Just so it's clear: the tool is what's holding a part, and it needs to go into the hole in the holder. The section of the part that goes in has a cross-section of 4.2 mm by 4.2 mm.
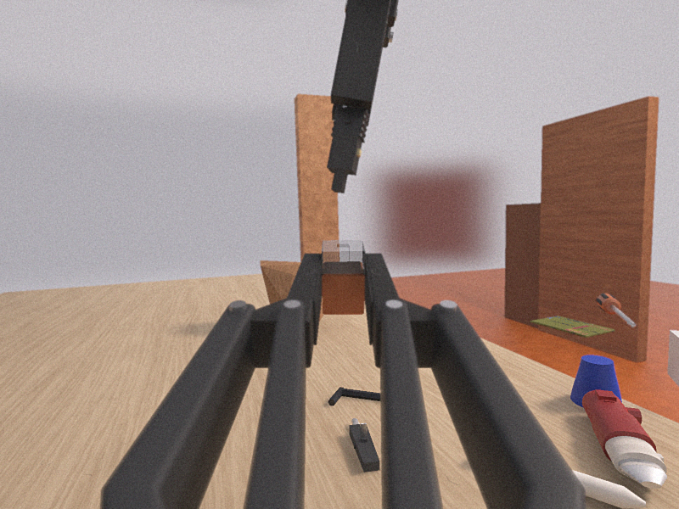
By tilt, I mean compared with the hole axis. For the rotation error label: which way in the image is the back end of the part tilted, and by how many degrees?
Right, 10.7°
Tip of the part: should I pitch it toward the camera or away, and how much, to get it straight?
Away, 22.6°
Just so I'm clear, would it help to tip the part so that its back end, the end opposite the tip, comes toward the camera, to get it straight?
Yes
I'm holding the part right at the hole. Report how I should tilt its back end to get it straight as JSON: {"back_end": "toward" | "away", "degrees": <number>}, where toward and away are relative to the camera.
{"back_end": "toward", "degrees": 22.6}
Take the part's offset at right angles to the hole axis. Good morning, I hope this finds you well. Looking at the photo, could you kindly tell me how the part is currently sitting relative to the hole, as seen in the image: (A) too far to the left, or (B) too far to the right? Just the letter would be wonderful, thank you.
A
